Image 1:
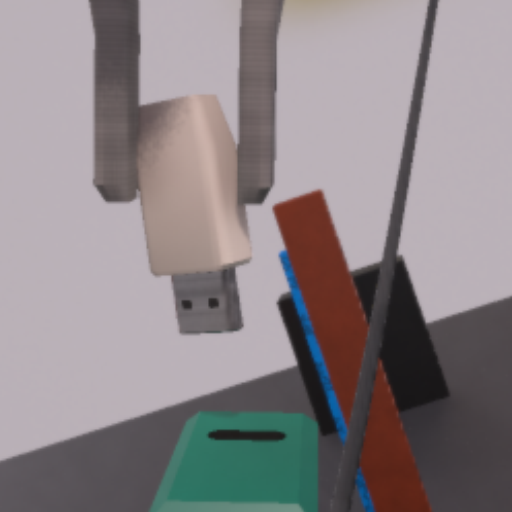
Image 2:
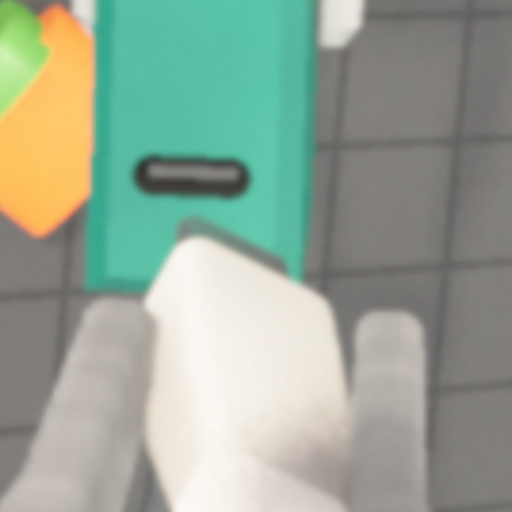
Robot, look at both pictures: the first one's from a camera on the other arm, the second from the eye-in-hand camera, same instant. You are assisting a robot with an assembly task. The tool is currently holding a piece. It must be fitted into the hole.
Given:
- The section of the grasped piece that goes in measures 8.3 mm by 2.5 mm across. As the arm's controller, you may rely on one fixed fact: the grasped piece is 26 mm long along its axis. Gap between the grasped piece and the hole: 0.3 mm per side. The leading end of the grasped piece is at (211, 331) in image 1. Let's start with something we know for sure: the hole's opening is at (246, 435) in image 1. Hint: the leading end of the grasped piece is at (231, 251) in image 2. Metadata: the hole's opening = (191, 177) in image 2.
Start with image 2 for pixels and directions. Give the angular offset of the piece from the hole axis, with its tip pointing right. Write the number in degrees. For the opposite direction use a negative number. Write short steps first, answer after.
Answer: Tip at (231, 251)
20 mm back along its center line: (253, 440)
If it were straight, that would be at (193, 414)
The difference has a component of 64.9 px right
At about 18.34 px/mm, that's 64.9 / 18.34 = 3.5 mm
Its tail end leans asin(3.5 / 20) = 10° that way, so its tip points left
=> -10

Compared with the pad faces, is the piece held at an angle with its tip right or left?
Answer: Left

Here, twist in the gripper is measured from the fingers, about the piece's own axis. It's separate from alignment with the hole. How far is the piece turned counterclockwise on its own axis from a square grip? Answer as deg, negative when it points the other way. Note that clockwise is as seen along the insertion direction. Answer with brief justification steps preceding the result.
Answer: Across its tip, its midline runs from (178, 224) to (284, 277)
Square in the fingers, that would run from (169, 253) to (292, 248)
So it's rolled about 29° clockwise
=> -29

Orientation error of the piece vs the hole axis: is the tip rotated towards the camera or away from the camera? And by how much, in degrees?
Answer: Towards, 2 deg

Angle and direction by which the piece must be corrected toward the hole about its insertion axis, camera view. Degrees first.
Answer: 29° counterclockwise

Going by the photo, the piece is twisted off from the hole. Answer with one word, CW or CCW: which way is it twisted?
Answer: CW
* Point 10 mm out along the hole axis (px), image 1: (248, 347)
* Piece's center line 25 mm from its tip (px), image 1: (179, 110)
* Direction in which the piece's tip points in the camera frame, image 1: [0.15, 0.99, -0.04]
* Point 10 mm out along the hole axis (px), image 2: (172, 236)
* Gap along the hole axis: 11.7 mm
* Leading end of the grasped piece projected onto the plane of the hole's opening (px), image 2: (248, 180)
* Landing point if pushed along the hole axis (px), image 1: (209, 434)
